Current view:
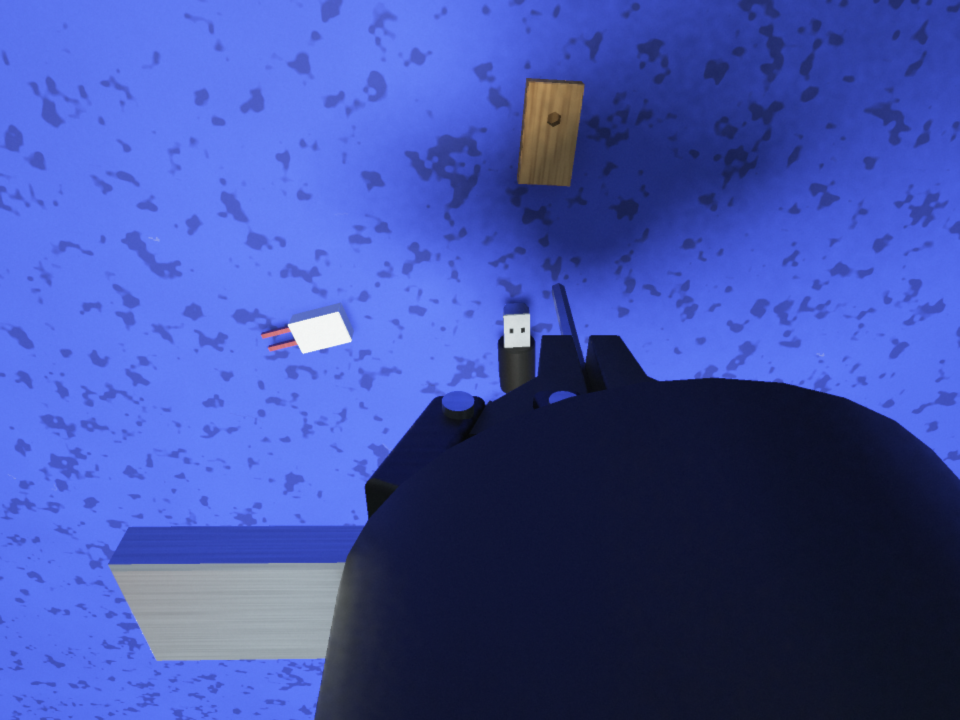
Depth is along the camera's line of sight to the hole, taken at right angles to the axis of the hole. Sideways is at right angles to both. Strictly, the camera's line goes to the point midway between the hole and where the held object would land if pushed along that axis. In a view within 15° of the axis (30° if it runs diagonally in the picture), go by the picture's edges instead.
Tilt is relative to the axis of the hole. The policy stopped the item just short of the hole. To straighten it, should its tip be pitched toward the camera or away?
Its tip should be pitched toward the camera.

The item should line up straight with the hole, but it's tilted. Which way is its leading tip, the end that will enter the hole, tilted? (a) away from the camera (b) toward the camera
a

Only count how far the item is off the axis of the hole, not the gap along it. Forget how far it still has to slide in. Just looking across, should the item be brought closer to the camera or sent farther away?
closer

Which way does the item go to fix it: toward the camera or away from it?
Toward the camera, 23.3 mm.

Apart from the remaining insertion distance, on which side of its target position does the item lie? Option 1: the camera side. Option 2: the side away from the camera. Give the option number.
2

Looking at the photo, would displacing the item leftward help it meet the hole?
No

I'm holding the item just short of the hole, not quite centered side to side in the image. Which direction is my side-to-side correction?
Rightward.

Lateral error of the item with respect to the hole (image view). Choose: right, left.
Left
